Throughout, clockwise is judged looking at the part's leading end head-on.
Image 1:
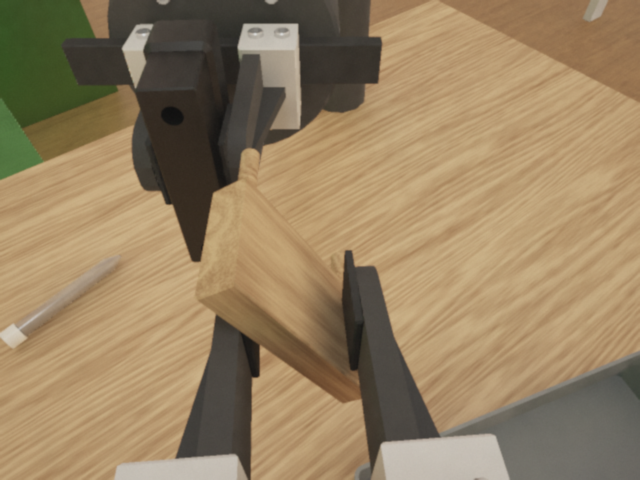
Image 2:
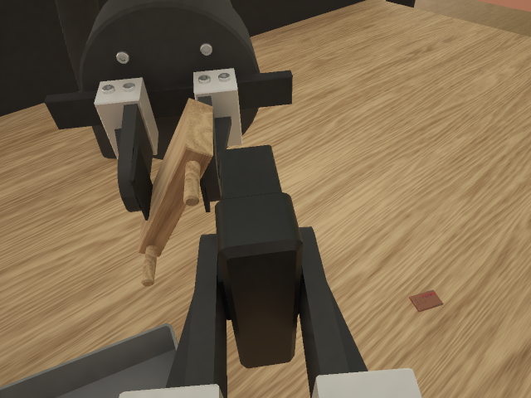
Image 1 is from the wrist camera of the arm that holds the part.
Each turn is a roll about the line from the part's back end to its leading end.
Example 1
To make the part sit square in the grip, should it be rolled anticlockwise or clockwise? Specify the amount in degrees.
29° anticlockwise
